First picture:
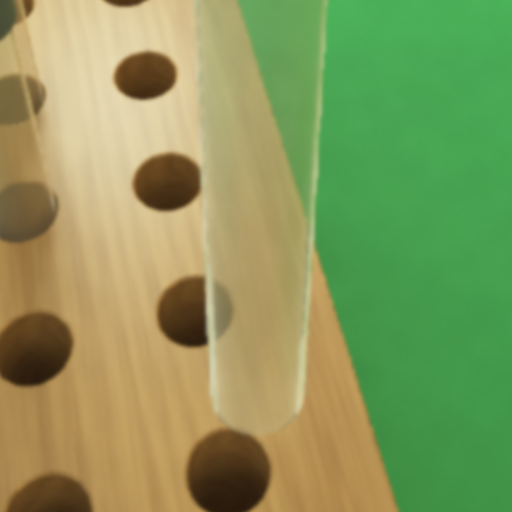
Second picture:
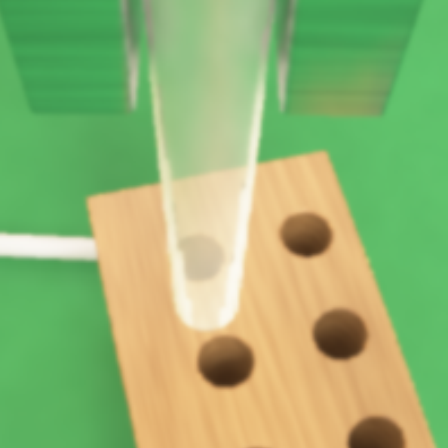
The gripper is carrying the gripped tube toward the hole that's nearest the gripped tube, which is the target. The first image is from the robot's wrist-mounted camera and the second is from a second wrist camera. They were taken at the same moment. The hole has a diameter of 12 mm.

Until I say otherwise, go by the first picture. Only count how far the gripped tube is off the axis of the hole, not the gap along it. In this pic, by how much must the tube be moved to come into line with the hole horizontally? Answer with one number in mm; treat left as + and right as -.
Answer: +4 mm

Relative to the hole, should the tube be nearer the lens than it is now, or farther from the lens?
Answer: Farther

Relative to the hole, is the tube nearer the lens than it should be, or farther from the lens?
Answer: Nearer

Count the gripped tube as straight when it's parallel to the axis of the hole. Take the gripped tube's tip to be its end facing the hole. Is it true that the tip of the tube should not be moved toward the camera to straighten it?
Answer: Yes

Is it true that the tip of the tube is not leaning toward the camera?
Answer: No
